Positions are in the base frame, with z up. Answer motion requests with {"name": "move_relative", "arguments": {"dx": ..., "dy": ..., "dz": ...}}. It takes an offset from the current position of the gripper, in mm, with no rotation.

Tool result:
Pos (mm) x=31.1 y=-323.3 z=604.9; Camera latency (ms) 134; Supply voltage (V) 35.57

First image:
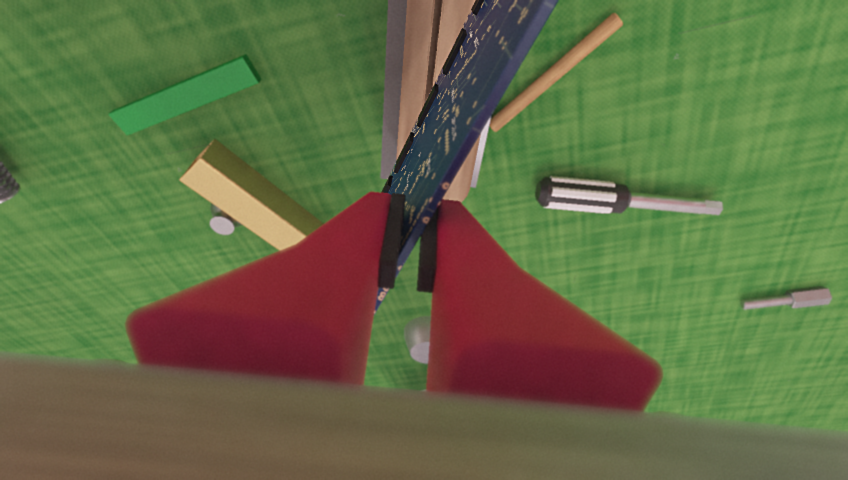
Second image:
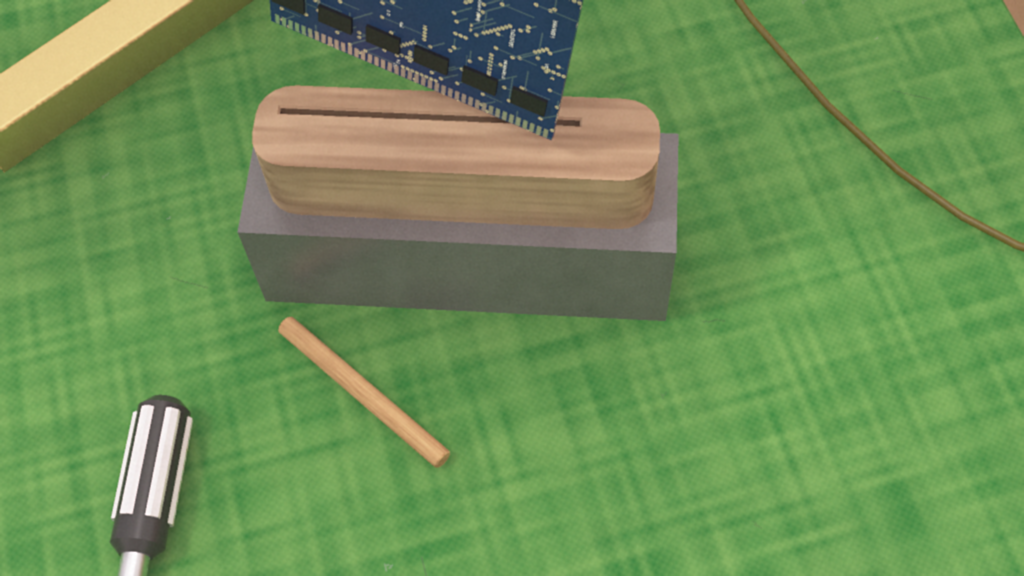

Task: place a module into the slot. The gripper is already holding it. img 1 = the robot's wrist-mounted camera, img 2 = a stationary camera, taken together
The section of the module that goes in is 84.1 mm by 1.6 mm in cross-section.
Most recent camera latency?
134 ms

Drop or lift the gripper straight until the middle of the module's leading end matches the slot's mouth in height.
{"name": "move_relative", "arguments": {"dx": 0.0, "dy": 0.0, "dz": -15.5}}

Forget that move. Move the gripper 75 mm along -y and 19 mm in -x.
{"name": "move_relative", "arguments": {"dx": -19.0, "dy": -75.0, "dz": 0.0}}
